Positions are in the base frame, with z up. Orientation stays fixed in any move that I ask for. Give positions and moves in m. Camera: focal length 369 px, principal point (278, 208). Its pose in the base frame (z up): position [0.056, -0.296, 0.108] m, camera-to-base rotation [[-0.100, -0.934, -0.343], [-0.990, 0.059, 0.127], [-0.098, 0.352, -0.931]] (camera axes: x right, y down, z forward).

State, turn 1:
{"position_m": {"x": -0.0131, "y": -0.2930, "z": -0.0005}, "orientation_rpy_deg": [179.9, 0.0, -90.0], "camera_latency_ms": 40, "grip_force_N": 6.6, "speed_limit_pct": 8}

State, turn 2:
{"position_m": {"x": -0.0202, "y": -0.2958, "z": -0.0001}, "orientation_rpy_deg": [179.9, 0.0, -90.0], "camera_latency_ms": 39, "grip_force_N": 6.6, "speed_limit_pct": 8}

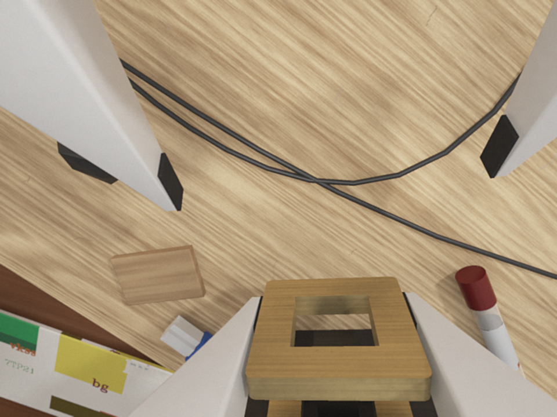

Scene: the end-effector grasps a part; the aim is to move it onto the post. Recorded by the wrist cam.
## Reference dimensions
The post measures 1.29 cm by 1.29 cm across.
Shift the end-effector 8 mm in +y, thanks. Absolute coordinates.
{"x": -0.0202, "y": -0.2878, "z": -0.0001}
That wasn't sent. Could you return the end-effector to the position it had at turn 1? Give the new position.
{"x": -0.0131, "y": -0.2930, "z": -0.0005}
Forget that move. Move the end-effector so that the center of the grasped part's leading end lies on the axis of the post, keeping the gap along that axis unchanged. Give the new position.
{"x": -0.0202, "y": -0.2959, "z": -0.0010}
